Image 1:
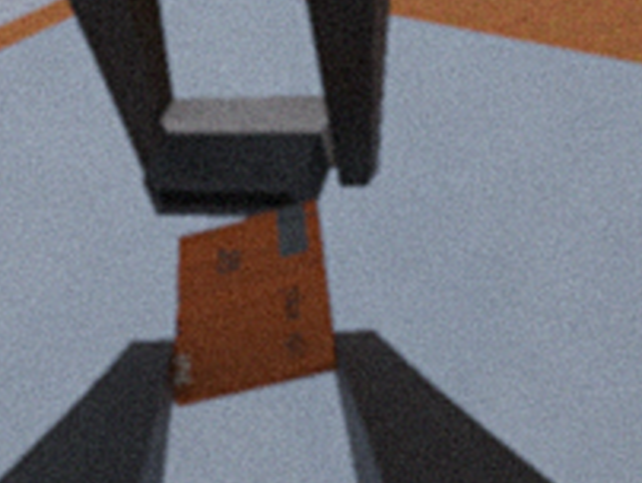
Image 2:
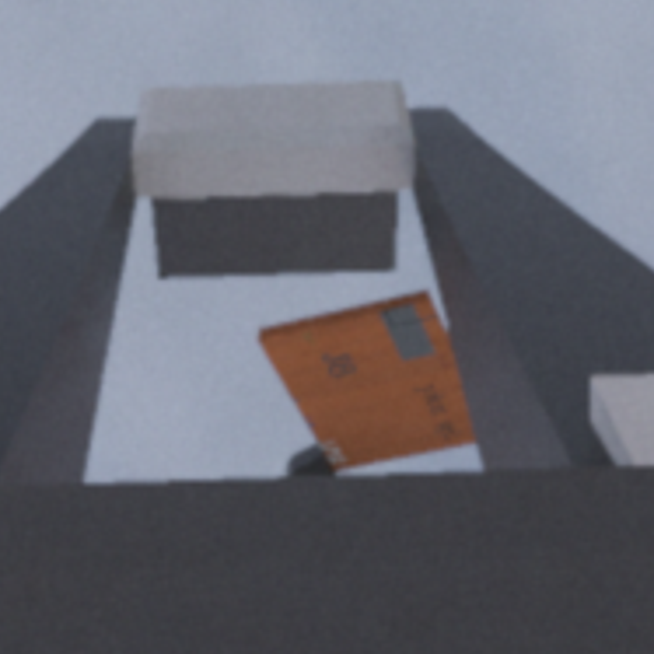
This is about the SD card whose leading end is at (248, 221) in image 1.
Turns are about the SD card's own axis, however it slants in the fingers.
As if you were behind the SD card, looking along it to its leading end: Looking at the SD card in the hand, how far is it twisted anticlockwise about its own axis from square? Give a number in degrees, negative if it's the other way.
+17
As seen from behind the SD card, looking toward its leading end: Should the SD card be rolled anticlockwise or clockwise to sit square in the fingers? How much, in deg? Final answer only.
clockwise, 17 degrees
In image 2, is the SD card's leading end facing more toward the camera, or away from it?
toward
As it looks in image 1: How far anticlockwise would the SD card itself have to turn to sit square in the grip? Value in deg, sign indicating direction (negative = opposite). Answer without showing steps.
-17
